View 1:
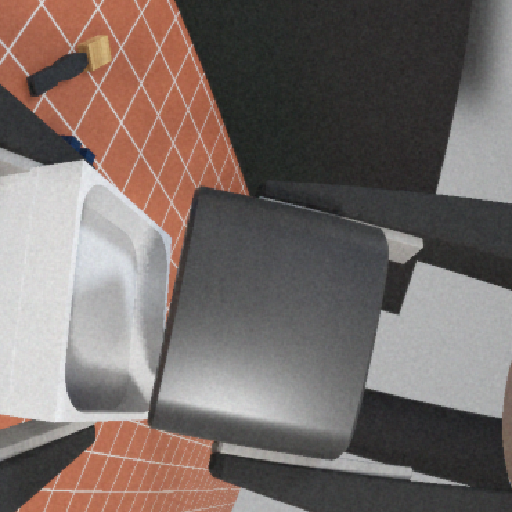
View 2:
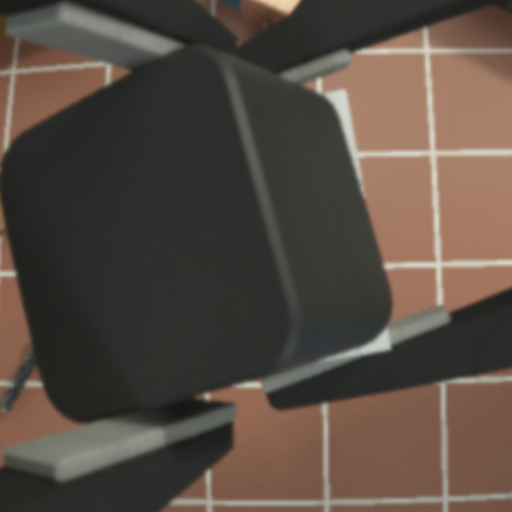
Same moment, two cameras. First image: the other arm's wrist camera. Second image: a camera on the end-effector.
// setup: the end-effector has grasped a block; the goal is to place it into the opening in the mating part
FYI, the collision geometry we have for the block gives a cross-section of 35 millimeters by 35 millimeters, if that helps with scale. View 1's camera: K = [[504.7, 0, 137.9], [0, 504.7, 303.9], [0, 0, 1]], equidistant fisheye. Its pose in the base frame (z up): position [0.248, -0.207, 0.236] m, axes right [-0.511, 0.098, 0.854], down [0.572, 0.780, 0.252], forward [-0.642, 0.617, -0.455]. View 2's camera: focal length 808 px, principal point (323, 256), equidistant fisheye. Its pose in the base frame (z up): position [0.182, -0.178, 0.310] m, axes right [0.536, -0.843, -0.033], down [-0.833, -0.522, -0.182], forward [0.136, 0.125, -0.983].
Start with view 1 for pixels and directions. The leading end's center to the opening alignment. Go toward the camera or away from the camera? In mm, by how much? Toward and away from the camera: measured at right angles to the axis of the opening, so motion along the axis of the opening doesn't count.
away, 3 mm
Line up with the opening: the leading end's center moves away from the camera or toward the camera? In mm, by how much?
away, 3 mm
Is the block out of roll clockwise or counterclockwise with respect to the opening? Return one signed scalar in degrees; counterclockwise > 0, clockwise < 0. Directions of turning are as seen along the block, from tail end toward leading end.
8
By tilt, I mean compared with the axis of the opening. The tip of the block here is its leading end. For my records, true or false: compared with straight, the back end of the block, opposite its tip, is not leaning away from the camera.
False
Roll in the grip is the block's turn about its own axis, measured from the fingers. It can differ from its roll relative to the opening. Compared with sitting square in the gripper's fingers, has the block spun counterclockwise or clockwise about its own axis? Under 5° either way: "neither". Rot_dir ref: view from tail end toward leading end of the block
counterclockwise
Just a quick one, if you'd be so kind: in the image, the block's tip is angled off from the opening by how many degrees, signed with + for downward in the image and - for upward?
-11°
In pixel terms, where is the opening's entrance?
(126, 309)
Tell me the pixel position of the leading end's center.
(170, 306)
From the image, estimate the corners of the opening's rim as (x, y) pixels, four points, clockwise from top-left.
(86, 170), (169, 241), (156, 412), (60, 413)
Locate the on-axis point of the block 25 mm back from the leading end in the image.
(316, 336)
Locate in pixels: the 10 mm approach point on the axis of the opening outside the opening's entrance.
(180, 309)
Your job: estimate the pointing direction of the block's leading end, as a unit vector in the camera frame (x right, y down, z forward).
[-0.98, -0.20, 0.05]
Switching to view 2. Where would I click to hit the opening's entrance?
(238, 243)
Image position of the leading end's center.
(252, 243)
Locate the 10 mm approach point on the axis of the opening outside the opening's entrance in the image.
(230, 247)
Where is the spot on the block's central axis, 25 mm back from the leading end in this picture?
(142, 242)
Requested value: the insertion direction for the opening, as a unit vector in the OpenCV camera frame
[0.01, -0.08, 1.00]
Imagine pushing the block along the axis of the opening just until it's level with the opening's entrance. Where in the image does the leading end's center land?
(258, 239)
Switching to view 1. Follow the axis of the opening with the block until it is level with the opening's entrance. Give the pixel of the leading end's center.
(119, 306)
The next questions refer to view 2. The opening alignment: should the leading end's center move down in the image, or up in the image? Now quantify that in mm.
down, 1 mm
